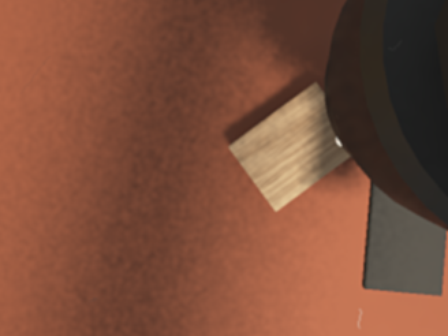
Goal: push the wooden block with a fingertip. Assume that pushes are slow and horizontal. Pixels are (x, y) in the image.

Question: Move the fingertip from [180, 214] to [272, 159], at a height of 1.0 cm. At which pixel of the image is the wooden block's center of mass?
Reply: [294, 146]

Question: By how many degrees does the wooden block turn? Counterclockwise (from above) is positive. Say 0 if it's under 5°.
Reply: 0
